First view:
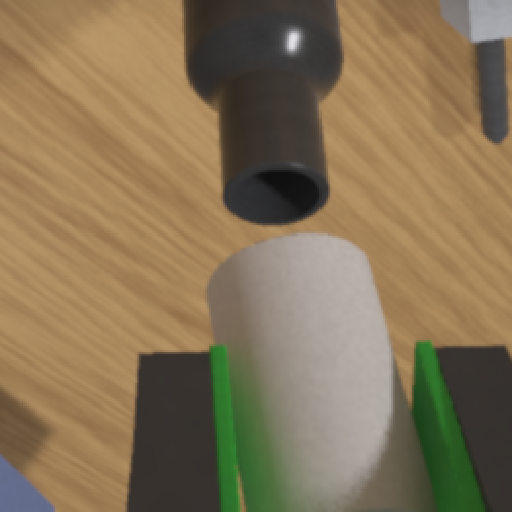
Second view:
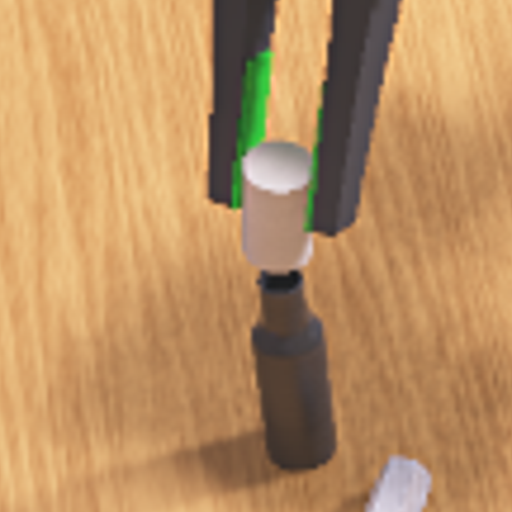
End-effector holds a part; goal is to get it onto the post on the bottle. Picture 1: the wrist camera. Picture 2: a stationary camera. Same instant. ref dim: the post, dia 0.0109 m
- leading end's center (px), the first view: (286, 279)
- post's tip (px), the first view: (276, 196)
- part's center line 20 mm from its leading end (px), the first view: (332, 475)
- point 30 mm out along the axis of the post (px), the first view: (301, 478)
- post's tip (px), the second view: (280, 278)
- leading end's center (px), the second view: (277, 248)
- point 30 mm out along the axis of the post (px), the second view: (268, 182)
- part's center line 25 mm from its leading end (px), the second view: (279, 170)
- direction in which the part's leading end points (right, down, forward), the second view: [-0.13, 0.64, 0.76]
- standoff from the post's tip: 9.9 mm
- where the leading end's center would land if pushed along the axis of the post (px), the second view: (281, 279)
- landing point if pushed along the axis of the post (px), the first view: (279, 195)
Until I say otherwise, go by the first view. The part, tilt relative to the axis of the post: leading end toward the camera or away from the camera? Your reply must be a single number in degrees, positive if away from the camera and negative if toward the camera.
-1
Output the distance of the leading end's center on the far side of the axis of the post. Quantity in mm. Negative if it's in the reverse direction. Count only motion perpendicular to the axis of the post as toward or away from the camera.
0.0
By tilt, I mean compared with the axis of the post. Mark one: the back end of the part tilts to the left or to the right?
right
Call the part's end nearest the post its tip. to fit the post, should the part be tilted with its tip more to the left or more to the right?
right
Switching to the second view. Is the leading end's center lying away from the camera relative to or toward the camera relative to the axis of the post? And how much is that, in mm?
toward, 0.1 mm
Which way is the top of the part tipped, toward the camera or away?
toward
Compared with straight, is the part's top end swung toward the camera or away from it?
The top end is swung toward the camera.
